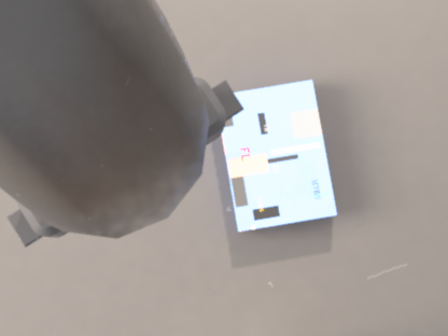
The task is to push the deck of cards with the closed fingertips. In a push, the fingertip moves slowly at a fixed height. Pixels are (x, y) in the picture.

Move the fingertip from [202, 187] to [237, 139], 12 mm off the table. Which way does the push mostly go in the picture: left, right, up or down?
up

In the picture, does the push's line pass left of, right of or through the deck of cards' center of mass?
Left of it

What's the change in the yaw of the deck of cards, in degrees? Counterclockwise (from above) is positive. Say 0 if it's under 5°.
-18
